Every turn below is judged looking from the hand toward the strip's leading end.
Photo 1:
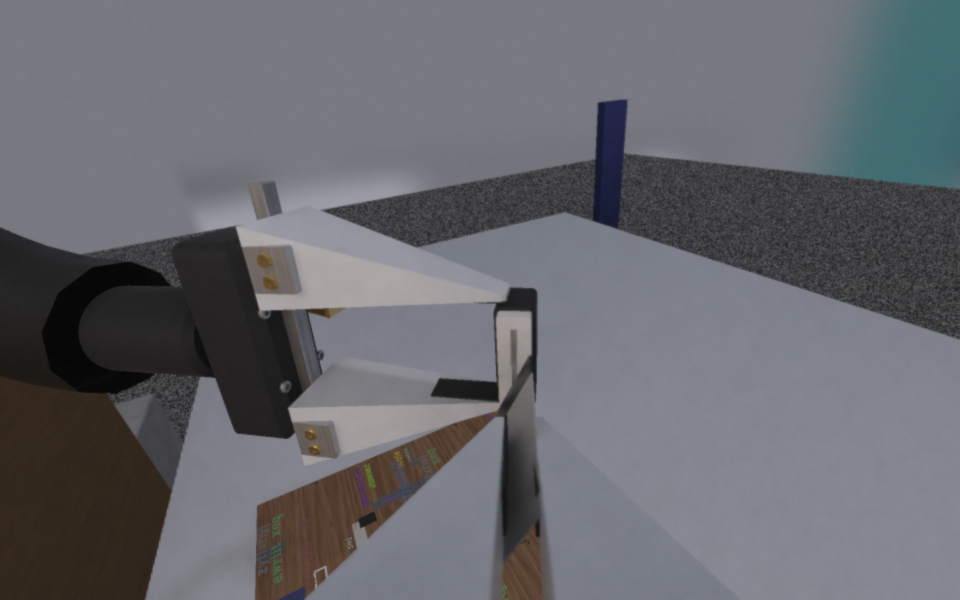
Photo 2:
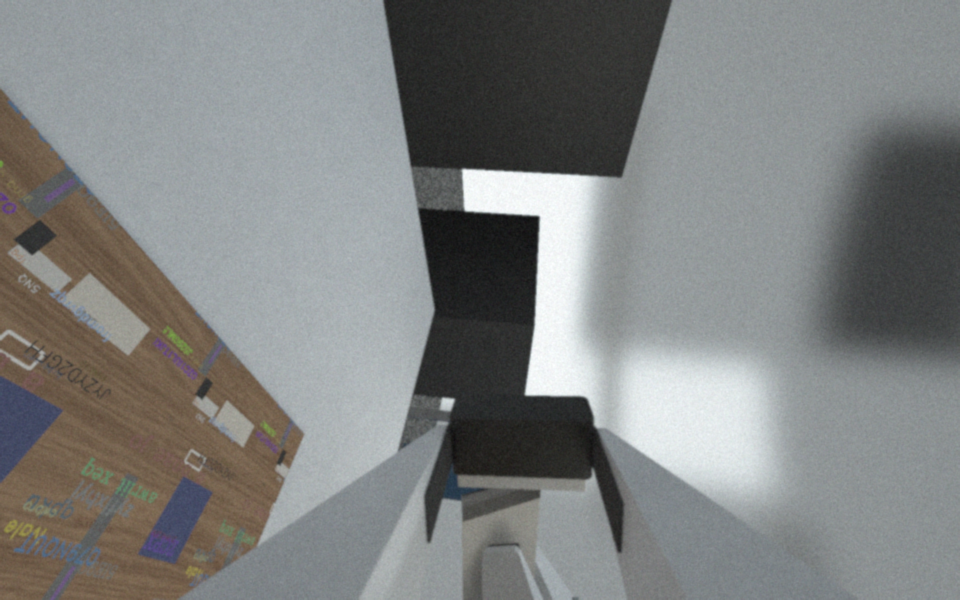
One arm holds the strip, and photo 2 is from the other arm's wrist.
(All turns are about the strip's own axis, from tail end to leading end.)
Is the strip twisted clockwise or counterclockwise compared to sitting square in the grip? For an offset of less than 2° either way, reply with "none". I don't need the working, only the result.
clockwise

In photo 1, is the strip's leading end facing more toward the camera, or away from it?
away
